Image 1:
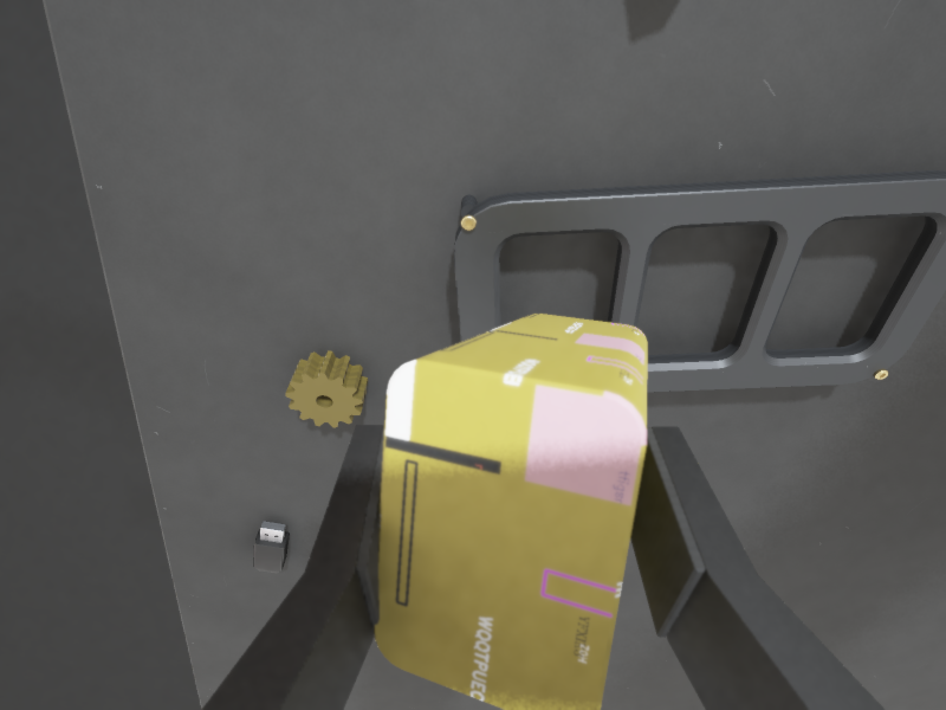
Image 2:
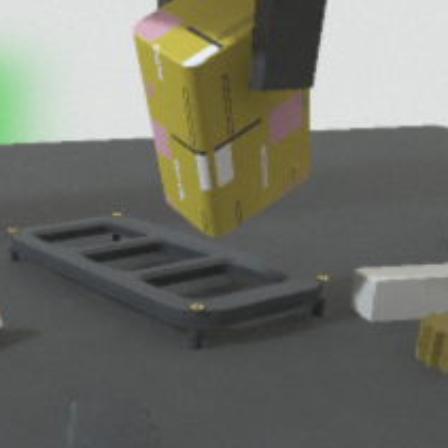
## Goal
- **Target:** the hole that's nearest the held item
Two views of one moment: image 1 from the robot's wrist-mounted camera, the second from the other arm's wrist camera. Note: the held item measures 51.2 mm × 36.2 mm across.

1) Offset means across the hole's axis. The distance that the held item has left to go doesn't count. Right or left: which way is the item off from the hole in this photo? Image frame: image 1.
It's off to the left.
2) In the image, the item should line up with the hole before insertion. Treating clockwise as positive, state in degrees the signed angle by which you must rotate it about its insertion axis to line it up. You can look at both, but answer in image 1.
-4°
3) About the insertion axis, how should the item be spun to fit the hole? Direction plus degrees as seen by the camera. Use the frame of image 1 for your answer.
CCW 4°
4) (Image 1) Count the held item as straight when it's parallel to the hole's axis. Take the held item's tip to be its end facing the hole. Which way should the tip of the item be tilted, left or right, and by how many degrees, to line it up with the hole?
Left, 11 degrees
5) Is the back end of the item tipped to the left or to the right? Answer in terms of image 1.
left
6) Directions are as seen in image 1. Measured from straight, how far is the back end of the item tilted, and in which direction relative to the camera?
32°, toward the camera
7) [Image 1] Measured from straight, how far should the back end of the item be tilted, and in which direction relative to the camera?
32°, away from the camera
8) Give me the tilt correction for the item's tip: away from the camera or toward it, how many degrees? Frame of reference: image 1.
Toward the camera, 32°
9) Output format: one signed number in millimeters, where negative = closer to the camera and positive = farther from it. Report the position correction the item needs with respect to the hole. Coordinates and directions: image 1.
-7.9
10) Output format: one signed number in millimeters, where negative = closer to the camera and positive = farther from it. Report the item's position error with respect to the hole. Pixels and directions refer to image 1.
7.9
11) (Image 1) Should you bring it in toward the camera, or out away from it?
In toward the camera
